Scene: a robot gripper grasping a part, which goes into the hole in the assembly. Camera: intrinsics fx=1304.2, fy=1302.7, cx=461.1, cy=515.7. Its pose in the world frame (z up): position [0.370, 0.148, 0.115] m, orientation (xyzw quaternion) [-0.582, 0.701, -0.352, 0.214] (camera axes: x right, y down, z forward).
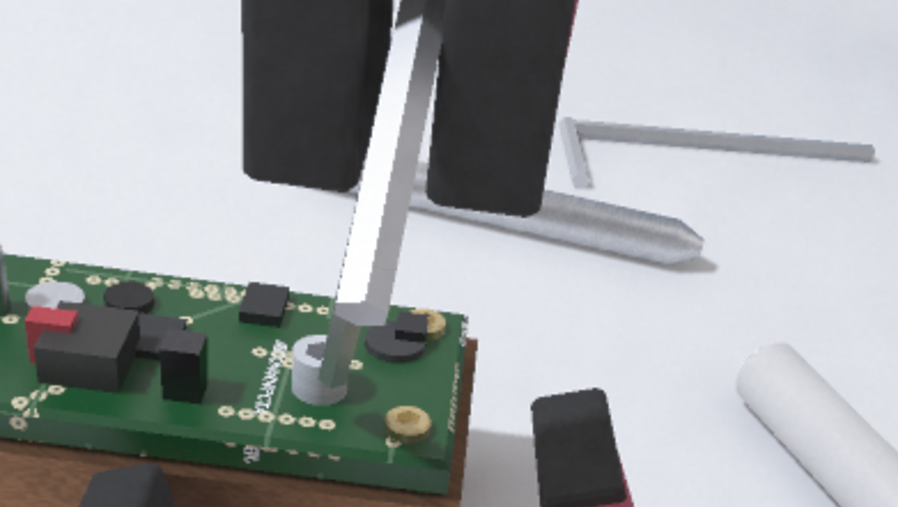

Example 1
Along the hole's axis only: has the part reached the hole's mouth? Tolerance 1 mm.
Yes
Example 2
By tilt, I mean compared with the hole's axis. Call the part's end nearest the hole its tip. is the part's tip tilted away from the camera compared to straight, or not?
yes
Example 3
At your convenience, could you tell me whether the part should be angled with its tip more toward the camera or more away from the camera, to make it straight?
Toward
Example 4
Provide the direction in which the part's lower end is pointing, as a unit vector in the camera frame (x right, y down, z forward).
[-0.19, 0.27, 0.94]
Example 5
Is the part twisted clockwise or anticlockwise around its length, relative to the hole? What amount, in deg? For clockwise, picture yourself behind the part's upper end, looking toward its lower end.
Unclear from this view: probably between 11.0 degrees clockwise and 19.0 degrees anticlockwise. A closer look or another angle would help.
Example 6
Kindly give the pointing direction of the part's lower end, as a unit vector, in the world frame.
[0.53, -0.03, -0.85]
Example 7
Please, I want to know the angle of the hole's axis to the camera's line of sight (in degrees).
55.2 degrees
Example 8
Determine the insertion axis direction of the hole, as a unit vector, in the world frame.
[0.00, 0.00, -1.00]
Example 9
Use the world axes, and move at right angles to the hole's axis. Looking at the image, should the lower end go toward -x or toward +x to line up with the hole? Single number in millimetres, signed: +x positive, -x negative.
6.0
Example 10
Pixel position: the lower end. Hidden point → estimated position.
(332, 375)
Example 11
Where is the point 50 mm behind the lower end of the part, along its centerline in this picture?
(394, 127)
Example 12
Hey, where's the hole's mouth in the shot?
(321, 351)
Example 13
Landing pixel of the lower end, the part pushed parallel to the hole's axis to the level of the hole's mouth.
(332, 381)
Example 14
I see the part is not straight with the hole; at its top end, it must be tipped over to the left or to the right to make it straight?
It must be tipped to the left.
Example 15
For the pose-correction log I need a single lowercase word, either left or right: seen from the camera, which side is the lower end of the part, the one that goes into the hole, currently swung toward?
left
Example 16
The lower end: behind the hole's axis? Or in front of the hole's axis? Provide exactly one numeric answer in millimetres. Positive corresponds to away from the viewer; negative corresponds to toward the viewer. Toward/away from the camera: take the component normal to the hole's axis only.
-5.9
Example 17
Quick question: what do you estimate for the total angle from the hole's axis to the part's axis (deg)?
32.2 degrees
